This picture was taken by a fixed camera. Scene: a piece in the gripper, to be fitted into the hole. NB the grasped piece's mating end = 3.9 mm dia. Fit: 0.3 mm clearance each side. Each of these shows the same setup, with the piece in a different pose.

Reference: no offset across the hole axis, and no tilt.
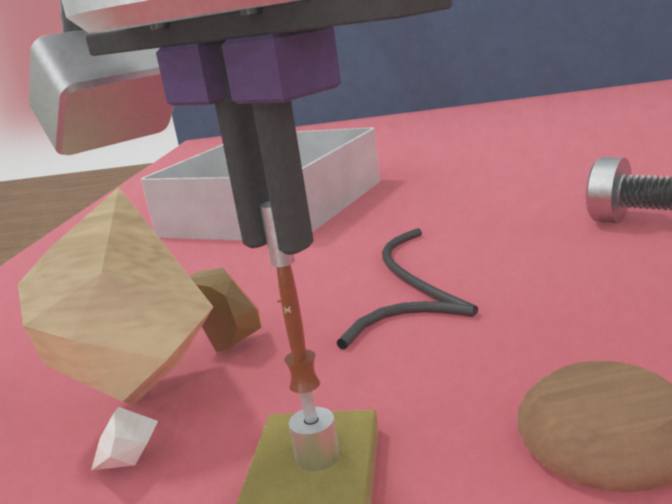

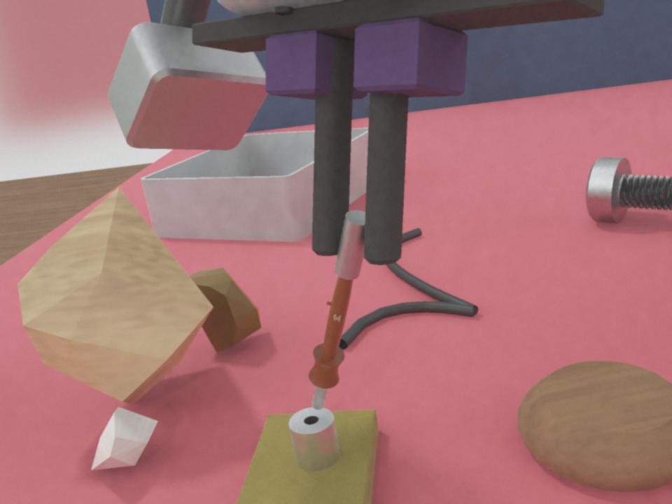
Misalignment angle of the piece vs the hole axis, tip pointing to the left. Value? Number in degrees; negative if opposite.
15
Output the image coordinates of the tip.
(317, 405)
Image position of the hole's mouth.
(311, 420)

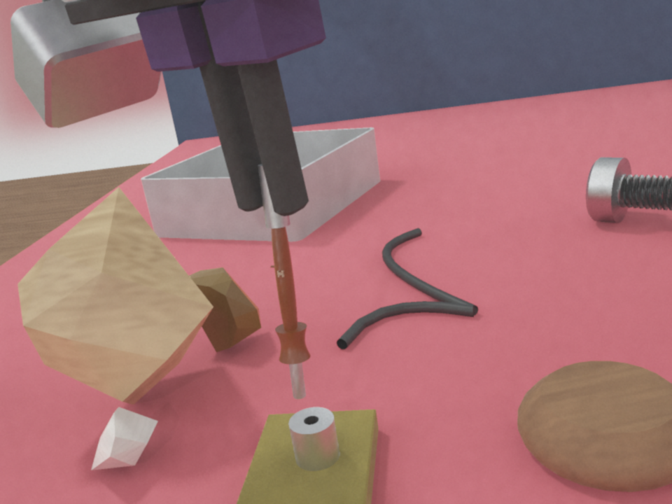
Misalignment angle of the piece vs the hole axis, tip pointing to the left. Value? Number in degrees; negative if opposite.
3
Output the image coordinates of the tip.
(299, 396)
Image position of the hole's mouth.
(311, 420)

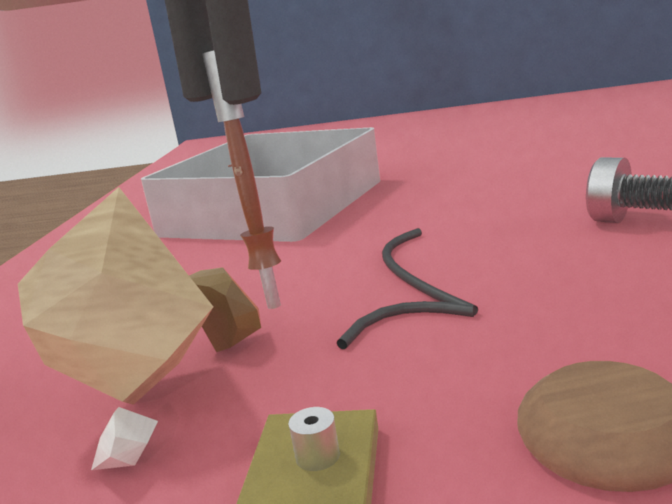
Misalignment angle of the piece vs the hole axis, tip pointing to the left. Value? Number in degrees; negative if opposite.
-2
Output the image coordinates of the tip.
(274, 306)
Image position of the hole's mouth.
(311, 420)

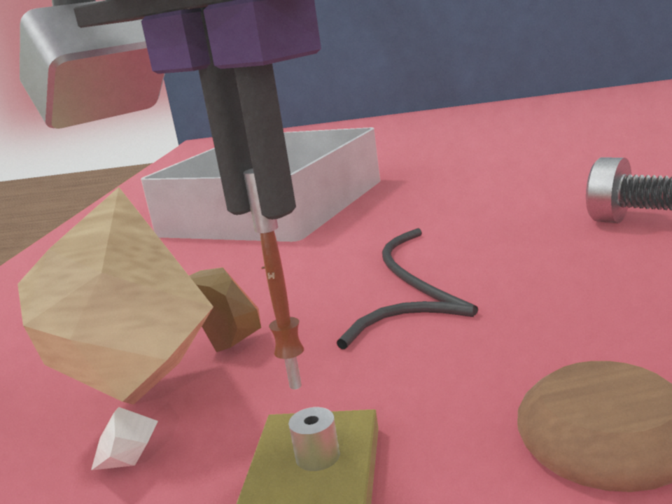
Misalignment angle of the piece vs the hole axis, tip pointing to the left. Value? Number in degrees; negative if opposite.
0
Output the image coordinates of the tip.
(295, 386)
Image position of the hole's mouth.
(311, 420)
